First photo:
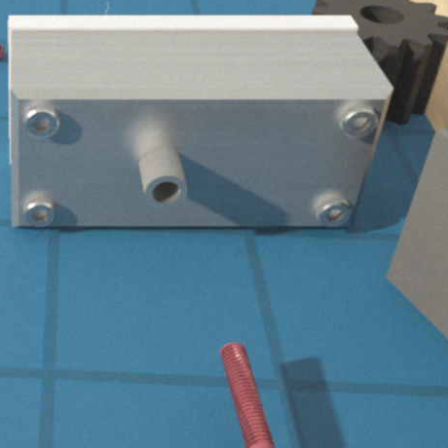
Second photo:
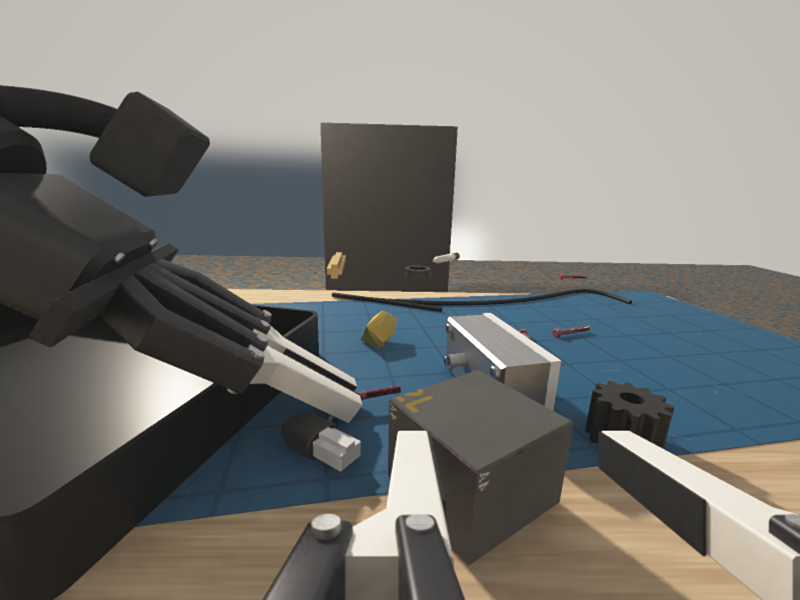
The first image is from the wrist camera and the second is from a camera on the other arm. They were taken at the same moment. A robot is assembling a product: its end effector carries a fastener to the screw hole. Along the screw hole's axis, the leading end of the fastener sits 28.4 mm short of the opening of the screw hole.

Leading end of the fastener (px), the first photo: [232, 350]
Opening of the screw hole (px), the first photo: [166, 192]
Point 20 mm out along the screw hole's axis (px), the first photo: [183, 271]
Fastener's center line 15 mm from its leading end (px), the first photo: [256, 434]
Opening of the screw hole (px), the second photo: [448, 361]
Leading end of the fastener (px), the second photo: [400, 388]
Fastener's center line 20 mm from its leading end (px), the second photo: [360, 396]
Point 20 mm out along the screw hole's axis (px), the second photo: [412, 365]
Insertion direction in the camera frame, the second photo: [0.97, -0.05, 0.25]
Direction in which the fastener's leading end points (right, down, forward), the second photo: [0.96, -0.11, 0.27]
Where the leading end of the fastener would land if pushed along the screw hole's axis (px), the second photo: [452, 383]
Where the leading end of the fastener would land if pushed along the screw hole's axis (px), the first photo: [201, 231]

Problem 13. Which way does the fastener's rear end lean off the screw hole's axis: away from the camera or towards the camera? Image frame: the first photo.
Away

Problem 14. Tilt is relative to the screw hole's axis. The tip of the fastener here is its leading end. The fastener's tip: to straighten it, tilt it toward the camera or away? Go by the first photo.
Away, by 4°.

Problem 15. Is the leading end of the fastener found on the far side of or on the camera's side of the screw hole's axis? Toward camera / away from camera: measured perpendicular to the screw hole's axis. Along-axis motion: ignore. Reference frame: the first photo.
Far side

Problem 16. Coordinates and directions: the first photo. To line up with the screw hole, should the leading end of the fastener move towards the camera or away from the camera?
Towards

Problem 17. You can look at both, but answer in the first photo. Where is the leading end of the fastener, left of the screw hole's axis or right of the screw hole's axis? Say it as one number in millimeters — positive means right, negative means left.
+4.5

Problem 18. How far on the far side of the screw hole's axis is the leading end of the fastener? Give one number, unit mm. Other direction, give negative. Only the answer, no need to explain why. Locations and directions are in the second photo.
-2.2
